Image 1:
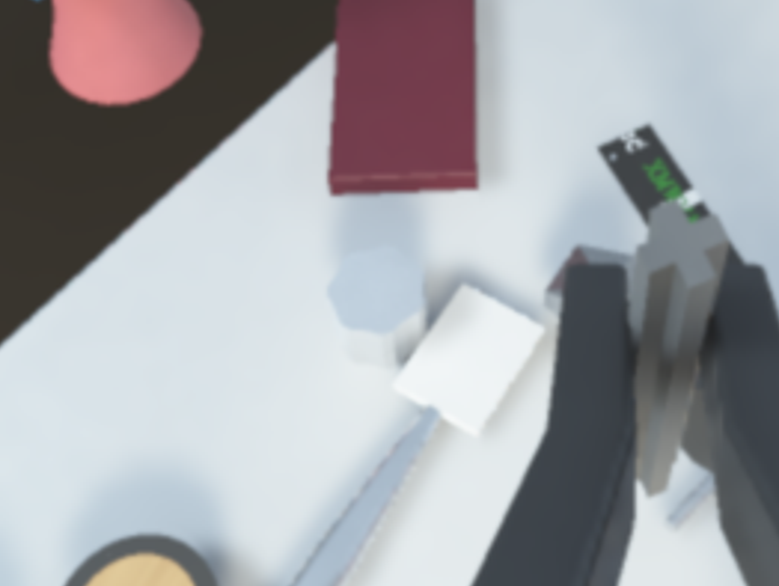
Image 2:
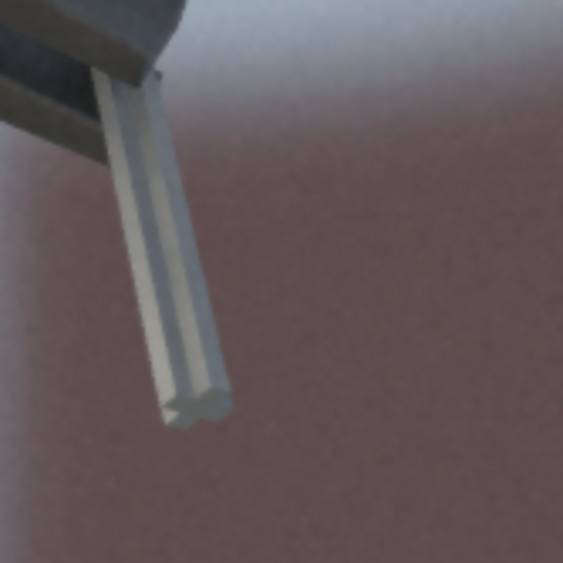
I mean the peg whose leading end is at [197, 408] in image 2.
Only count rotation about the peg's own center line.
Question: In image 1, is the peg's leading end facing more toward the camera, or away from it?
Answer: away
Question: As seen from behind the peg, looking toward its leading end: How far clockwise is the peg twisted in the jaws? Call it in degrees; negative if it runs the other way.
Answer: -23
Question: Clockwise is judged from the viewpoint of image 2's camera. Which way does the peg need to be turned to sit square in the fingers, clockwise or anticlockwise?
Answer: anticlockwise
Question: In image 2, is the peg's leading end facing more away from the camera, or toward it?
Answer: toward
